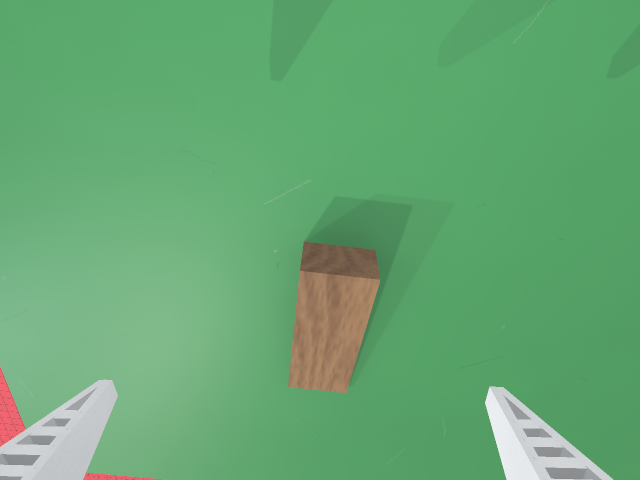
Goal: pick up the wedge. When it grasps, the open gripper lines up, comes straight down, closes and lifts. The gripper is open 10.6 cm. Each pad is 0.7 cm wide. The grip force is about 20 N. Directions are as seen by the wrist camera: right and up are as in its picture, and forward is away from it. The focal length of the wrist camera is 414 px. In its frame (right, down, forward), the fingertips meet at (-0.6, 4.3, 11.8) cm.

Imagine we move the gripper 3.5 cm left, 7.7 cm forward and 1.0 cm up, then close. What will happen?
A finger hits the wedge on the way in.

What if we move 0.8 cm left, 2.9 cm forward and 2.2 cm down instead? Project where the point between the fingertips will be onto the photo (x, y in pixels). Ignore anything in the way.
(280, 422)

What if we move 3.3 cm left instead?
(182, 391)
